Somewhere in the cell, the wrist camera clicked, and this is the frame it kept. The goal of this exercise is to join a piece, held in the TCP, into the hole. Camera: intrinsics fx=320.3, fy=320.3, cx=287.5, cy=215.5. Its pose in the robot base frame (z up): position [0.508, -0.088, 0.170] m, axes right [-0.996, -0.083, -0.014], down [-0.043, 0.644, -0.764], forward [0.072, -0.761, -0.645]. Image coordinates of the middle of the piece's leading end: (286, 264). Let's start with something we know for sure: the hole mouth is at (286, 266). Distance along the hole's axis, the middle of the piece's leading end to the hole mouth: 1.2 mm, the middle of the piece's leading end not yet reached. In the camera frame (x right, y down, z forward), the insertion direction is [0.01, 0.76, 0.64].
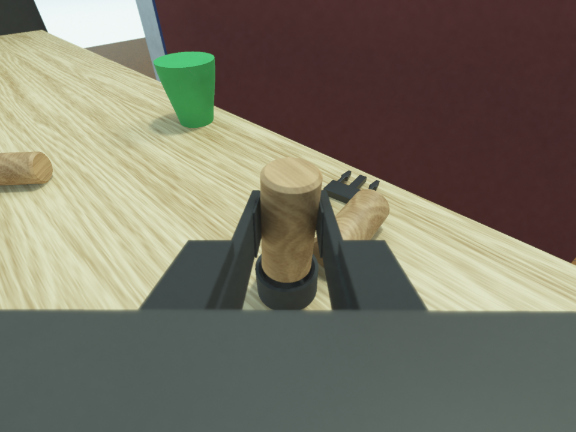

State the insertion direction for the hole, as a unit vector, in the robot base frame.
[0.00, 0.00, -1.00]

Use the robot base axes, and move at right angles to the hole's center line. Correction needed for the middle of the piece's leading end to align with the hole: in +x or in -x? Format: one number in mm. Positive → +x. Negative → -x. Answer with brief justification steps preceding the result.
Move right ≈ 0.3 mm, along [-0.99, -0.11, 0.00]
Move away from the camera ≈ 0.1 mm, along [0.11, -0.99, 0.00]
x: 0.3 × -0.99 + 0.1 × 0.11 = -0.3 mm
Answer: -0.3

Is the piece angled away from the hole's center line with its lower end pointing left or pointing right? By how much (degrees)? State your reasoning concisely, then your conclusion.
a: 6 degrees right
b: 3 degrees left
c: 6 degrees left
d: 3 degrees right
Lower end at (286, 264)
50 mm back along its center line: (290, 200)
If it were straight, that would be at (284, 199)
The difference has a component of 5.4 px right
At about 1.98 px/mm, that's 5.4 / 1.98 = 2.7 mm
Its upper end leans asin(2.7 / 50) = 3° that way, so its lower end points left
Answer: b

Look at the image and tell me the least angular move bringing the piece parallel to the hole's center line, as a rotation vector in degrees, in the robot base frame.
[1, 3, 0]

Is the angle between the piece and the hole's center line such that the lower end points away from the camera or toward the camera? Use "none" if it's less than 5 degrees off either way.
none

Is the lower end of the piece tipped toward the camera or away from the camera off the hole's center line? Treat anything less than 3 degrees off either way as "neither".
neither
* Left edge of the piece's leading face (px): (265, 264)
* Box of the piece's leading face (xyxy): [265, 249, 307, 282]
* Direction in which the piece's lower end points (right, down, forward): [-0.04, 0.75, 0.65]
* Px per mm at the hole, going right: 1.6
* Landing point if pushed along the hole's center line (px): (286, 266)
